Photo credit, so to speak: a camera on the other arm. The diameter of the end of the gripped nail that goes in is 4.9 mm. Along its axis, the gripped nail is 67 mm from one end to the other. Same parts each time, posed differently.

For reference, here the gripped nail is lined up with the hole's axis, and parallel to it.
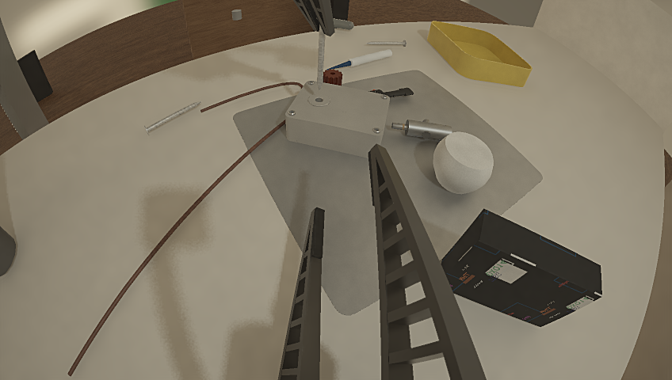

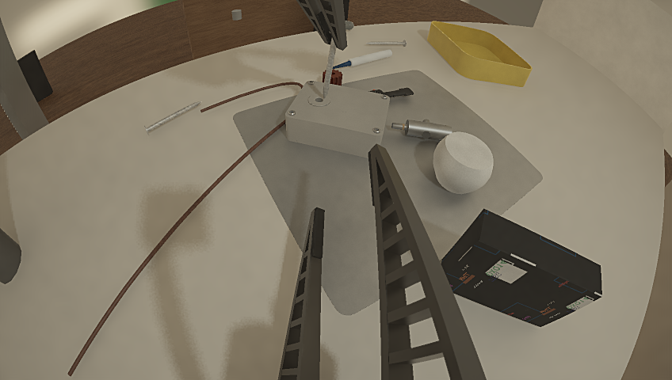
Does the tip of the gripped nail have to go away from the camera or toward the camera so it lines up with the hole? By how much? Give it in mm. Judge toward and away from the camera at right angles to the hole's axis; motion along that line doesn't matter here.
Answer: 1.3 mm toward
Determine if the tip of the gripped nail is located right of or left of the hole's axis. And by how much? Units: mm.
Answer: 4.5 mm right

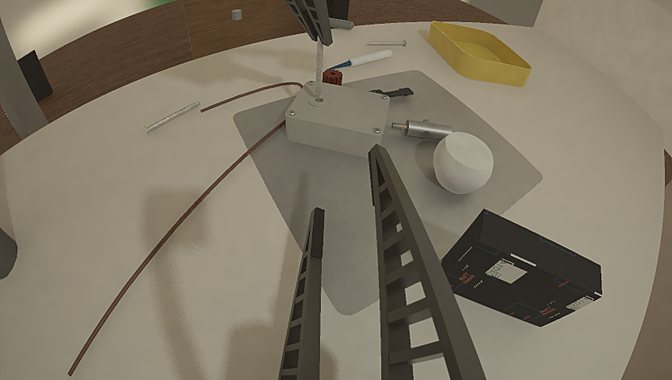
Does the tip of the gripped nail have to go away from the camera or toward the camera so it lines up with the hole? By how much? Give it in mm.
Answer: 0.8 mm away
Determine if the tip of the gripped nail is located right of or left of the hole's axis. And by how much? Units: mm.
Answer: 1.0 mm left

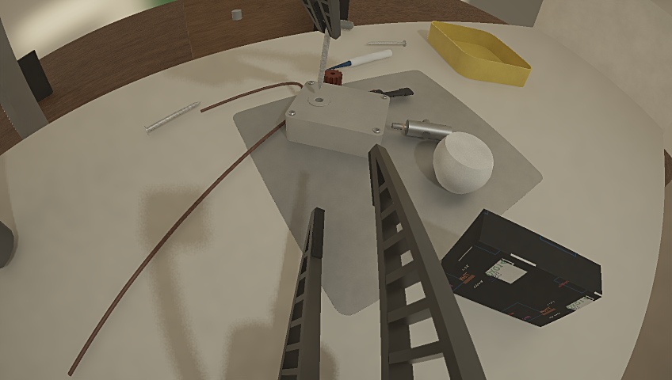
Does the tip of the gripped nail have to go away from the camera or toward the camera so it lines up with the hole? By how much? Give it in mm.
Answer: 4.3 mm toward
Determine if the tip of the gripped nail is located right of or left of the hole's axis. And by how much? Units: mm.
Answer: 0.2 mm left

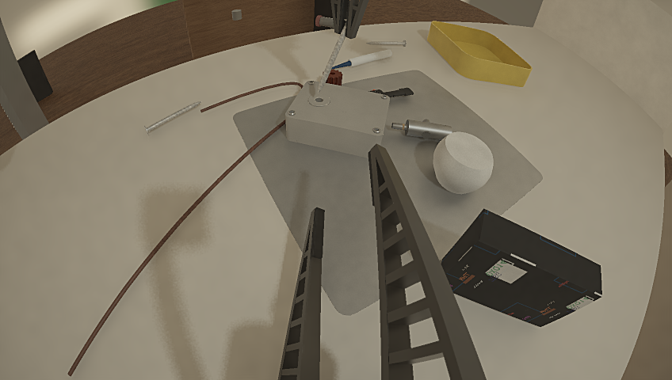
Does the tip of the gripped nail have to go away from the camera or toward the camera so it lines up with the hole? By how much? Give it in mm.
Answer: 3.8 mm away
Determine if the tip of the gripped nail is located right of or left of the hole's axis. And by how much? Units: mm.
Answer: 1.2 mm left

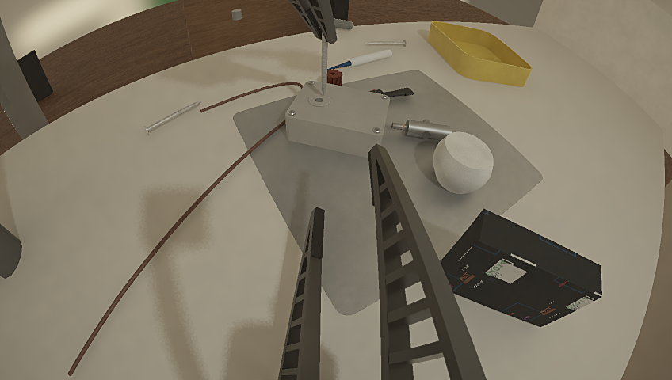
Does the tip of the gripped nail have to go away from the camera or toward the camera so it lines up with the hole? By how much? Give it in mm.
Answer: 4.1 mm toward
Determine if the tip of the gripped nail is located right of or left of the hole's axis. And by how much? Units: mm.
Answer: 3.8 mm right

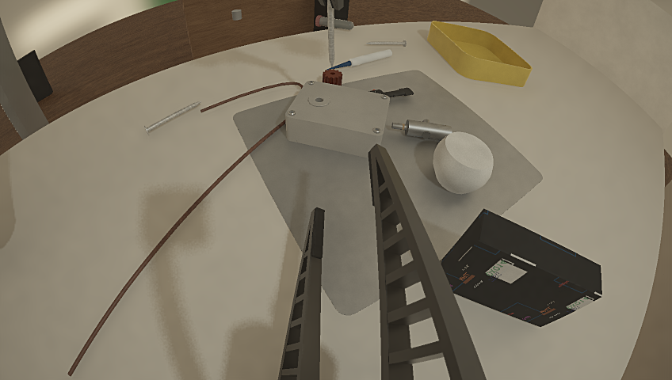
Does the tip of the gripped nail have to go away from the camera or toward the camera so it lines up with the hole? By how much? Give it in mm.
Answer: 8.0 mm toward
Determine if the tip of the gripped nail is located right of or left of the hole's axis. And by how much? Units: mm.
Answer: 9.4 mm right
